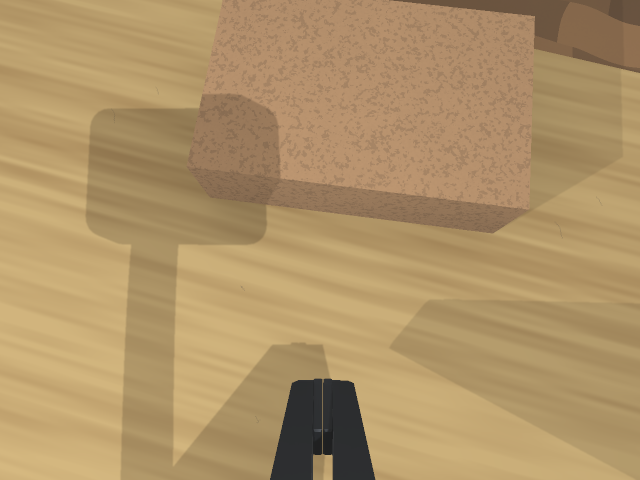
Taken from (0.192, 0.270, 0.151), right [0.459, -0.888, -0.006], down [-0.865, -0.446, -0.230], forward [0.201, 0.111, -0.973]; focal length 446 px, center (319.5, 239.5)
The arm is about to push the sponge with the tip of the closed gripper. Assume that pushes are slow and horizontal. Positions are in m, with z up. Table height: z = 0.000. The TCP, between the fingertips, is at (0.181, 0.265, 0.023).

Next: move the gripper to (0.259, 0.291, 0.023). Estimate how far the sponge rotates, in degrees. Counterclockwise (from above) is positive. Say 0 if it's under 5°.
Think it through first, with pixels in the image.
The push goes from (322, 390) to (362, 120).
In the image, it goes mostly up.
The center of mass is at (363, 111). Projected to the push's height, it's at (366, 97).
The push's line passes through the center of mass.
Pushing up, through the center of mass, slides it with almost no turn.
Answer: 0
